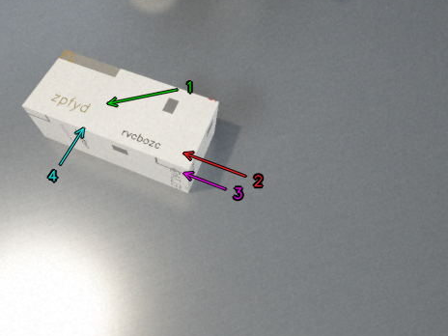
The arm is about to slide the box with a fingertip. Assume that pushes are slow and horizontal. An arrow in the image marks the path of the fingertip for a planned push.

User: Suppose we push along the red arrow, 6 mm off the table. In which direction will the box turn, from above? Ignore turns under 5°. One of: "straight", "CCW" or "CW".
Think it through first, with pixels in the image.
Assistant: The push goes from (245, 176) to (184, 153).
In the image, it goes mostly left.
The center of mass is at (125, 120). Projected to the push's height, it's at (128, 131).
The push's line passes through the center of mass.
Pushing left, through the center of mass, slides it with almost no turn.
Answer: straight
